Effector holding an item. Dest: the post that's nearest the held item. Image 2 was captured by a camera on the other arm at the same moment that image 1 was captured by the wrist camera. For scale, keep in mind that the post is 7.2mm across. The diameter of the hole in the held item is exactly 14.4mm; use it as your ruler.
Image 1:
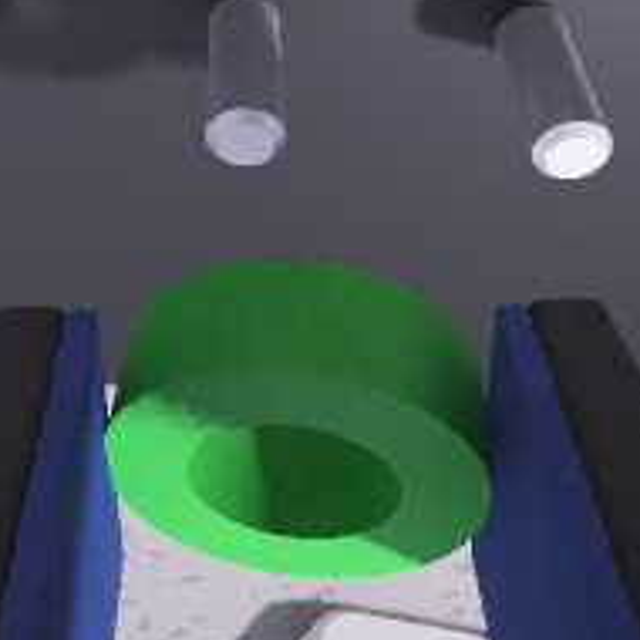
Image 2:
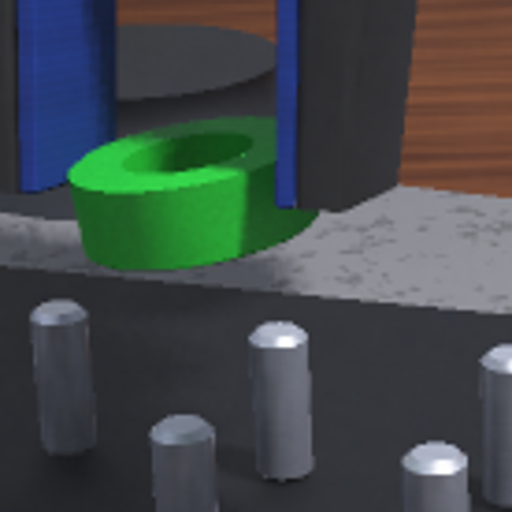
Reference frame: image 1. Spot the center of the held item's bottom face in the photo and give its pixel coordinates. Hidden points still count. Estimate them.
(303, 371)
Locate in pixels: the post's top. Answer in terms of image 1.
(245, 145)
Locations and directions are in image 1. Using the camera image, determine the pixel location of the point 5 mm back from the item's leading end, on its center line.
(297, 434)
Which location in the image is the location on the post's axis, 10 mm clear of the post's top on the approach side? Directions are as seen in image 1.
(245, 229)
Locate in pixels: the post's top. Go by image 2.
(181, 423)
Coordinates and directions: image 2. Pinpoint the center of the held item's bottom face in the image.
(202, 230)
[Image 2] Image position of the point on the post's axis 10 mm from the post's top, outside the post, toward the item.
(175, 340)
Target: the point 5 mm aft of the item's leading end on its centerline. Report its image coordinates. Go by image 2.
(194, 186)
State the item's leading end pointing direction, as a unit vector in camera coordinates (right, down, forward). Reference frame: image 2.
[0.14, 0.91, 0.39]
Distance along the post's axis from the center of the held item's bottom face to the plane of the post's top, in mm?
23.3 mm
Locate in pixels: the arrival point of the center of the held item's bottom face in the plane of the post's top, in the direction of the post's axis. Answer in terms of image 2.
(215, 428)
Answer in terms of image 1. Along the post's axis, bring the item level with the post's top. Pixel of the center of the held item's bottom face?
(291, 149)
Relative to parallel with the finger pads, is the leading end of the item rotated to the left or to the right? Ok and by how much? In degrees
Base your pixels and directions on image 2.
Right, 7°
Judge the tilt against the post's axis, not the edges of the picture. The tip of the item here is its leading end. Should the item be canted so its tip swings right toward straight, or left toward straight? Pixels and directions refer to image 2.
Left
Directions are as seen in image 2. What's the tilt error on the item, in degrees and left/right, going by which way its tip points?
7° right
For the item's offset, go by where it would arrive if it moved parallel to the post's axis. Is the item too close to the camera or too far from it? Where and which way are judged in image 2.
Too close
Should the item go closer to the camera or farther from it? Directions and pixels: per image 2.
Farther
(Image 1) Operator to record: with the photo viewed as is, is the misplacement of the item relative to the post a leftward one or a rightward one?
Rightward
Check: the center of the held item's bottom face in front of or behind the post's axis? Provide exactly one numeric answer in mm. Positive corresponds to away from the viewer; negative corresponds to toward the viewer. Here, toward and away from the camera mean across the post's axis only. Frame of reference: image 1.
0.6
